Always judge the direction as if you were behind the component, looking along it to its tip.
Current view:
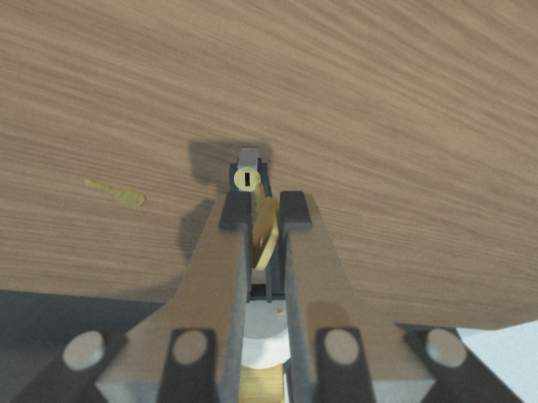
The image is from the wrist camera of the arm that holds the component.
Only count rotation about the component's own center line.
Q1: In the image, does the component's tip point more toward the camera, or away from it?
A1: away
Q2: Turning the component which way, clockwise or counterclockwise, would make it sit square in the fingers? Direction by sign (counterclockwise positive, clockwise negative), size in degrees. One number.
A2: 20
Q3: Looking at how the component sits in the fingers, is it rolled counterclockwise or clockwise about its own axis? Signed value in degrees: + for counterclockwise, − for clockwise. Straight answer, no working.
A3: -20
